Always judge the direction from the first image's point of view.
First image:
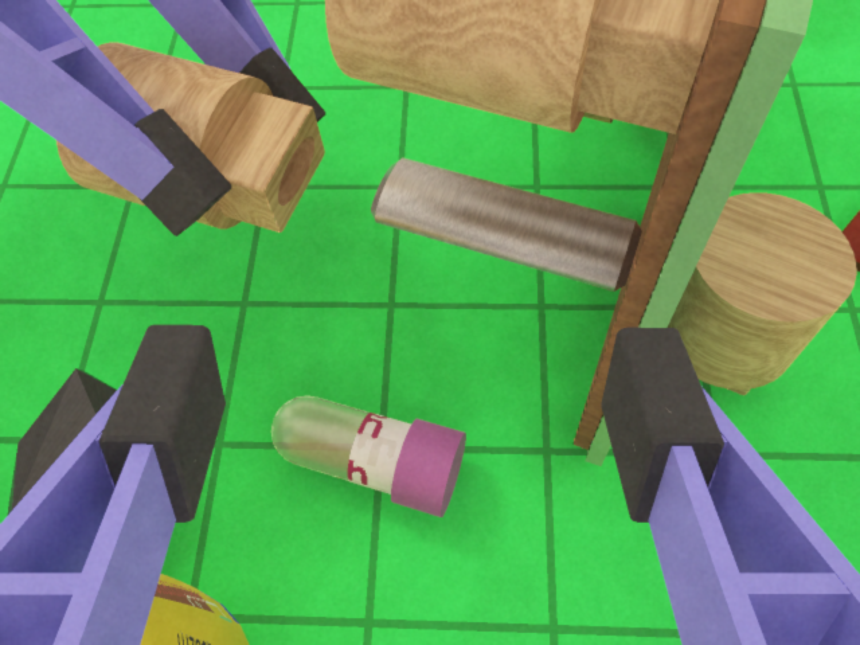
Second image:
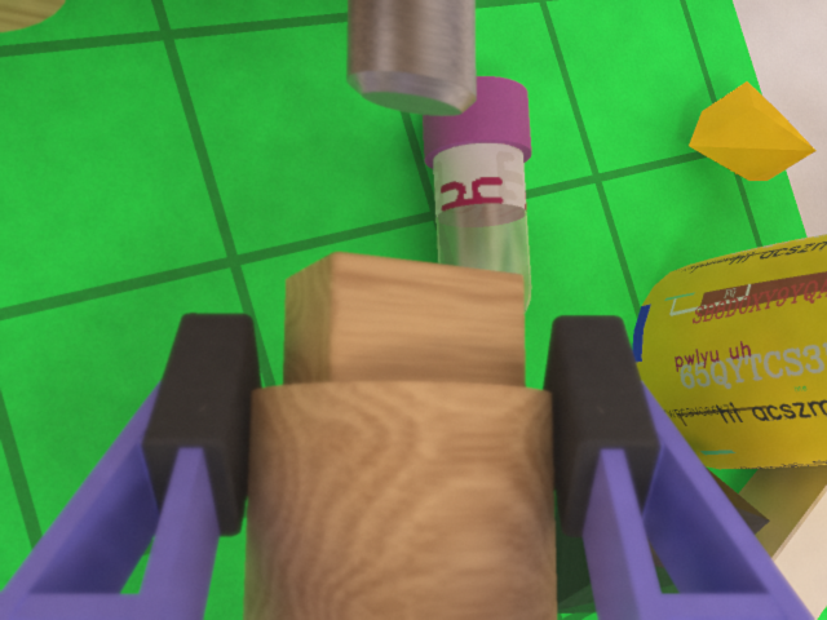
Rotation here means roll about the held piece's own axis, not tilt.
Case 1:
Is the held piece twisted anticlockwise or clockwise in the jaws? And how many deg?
Anticlockwise, 26.4°

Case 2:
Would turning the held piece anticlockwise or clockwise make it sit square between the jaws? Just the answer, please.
Clockwise
